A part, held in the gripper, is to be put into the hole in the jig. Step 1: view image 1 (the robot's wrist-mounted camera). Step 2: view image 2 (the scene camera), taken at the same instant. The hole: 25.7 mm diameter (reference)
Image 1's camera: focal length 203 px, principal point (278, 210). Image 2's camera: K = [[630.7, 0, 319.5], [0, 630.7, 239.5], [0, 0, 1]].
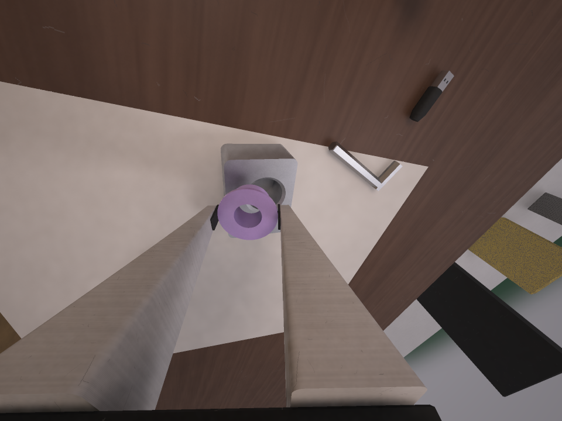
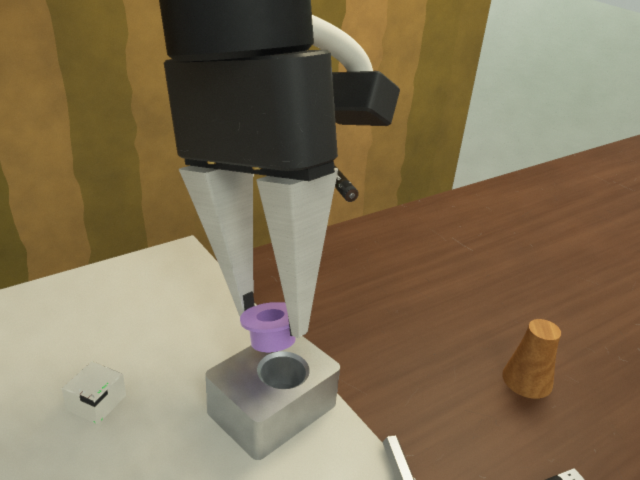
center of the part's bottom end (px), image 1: (250, 202)
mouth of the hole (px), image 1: (265, 196)
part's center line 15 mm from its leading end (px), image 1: (248, 215)
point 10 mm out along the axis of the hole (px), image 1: (269, 204)
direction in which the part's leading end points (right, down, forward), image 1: [-0.01, -0.52, 0.86]
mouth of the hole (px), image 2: (283, 369)
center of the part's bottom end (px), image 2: (273, 341)
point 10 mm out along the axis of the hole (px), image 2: (284, 356)
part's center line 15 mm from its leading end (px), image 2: (270, 317)
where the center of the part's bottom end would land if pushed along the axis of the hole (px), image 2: (272, 355)
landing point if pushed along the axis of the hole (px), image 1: (247, 193)
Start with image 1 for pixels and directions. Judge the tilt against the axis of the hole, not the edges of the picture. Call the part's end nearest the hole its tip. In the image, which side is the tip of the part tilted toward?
Right
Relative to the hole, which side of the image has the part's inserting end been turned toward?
Right
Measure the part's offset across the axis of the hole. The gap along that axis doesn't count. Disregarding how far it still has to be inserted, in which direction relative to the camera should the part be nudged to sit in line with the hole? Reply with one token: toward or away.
away
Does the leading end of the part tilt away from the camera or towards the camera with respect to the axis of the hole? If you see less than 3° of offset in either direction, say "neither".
away
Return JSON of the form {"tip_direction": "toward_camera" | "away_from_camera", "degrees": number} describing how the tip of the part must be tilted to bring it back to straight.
{"tip_direction": "toward_camera", "degrees": 9}
